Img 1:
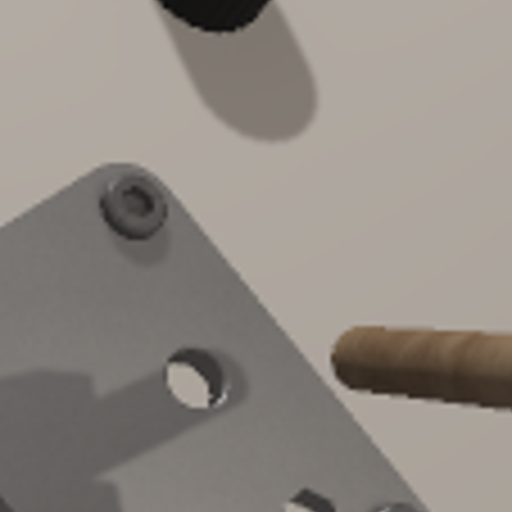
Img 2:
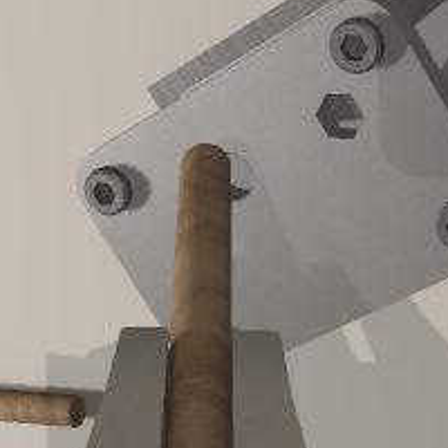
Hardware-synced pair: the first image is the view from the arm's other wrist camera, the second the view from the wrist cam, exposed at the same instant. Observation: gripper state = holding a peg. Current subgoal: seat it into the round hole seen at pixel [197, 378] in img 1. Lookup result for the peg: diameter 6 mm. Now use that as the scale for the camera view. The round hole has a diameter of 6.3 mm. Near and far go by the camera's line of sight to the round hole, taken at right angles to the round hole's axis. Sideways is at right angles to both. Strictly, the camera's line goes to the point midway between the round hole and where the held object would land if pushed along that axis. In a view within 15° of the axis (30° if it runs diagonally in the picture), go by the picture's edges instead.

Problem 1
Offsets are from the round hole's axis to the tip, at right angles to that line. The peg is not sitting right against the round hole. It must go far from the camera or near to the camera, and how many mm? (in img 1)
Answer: Near to the camera, by 4.1 mm.
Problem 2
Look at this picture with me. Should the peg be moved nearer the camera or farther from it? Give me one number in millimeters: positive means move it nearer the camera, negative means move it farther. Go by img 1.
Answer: +4.1 mm
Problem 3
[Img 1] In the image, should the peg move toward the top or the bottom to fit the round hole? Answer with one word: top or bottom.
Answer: top
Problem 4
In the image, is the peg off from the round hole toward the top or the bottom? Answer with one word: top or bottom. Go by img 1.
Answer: bottom
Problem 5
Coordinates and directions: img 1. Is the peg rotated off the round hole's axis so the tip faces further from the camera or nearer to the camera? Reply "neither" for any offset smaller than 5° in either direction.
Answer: further
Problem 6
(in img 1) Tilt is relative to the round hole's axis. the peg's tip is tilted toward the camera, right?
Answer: no
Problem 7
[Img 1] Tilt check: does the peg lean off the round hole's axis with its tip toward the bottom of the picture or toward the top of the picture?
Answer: up
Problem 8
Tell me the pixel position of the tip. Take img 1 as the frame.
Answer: (358, 358)
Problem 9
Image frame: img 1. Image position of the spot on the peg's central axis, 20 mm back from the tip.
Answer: (474, 368)
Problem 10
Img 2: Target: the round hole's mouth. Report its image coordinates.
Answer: (230, 177)
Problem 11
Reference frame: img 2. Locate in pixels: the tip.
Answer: (205, 165)
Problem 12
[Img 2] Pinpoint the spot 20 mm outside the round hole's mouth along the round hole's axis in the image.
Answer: (161, 233)
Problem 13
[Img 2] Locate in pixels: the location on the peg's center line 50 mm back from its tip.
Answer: (198, 401)
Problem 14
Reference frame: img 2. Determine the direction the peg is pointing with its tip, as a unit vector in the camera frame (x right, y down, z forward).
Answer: [-0.01, -0.52, 0.86]
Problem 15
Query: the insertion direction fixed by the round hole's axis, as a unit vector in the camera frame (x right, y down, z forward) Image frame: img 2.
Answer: [0.41, -0.42, 0.81]
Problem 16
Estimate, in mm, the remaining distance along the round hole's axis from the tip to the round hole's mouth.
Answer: 16.7 mm
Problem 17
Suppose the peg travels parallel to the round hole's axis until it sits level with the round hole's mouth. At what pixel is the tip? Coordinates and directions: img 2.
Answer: (262, 121)
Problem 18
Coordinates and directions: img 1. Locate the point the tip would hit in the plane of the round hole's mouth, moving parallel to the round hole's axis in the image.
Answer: (277, 421)
